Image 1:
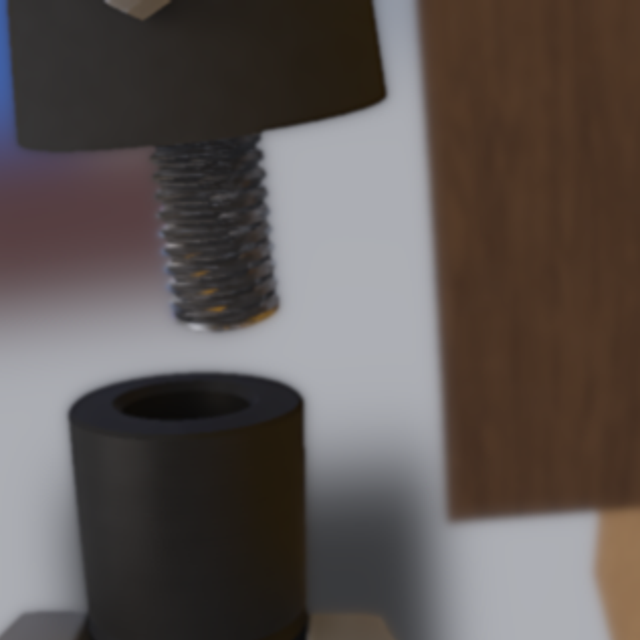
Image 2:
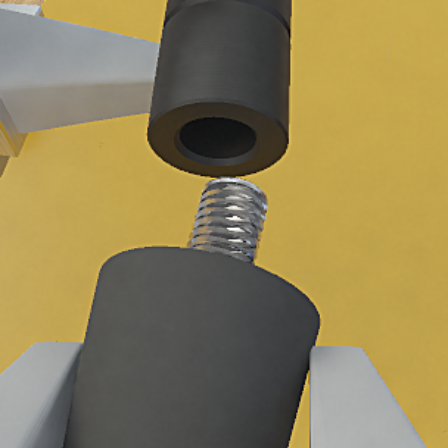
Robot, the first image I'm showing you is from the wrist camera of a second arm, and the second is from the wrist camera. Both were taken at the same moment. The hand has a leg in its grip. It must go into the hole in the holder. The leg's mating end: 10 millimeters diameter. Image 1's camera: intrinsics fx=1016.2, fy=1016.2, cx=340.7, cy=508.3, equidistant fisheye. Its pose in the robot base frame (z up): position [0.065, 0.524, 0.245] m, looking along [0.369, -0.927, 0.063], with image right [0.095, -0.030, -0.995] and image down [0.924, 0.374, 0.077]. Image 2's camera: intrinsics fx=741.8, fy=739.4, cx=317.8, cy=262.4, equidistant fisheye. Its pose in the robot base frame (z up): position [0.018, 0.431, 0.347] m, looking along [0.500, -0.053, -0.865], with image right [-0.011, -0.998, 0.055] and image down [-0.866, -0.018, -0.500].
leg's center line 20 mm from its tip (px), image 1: (198, 85)
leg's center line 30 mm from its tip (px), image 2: (187, 390)
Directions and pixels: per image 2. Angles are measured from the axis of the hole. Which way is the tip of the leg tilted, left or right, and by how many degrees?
Right, 10 degrees
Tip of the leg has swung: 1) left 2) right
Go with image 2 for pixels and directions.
2
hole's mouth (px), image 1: (185, 398)
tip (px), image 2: (236, 195)
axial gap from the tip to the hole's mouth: 6.8 mm
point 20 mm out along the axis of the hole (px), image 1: (177, 165)
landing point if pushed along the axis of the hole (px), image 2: (238, 155)
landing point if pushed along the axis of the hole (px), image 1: (228, 389)
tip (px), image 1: (226, 313)
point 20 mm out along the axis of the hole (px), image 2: (208, 268)
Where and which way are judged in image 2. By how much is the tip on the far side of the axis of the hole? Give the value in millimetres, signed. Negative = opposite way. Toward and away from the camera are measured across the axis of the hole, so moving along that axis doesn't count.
3.1
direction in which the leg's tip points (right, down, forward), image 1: [0.08, 0.85, 0.52]
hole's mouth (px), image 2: (217, 142)
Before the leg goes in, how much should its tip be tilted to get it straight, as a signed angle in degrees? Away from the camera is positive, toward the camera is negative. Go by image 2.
-3°
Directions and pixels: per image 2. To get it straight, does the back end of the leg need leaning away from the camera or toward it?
Away from the camera
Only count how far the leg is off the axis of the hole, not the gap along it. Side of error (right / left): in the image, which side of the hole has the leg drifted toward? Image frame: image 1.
Right
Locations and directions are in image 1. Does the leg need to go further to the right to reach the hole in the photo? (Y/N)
N
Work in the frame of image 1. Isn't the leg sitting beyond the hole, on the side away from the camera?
Yes
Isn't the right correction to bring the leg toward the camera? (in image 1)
Yes
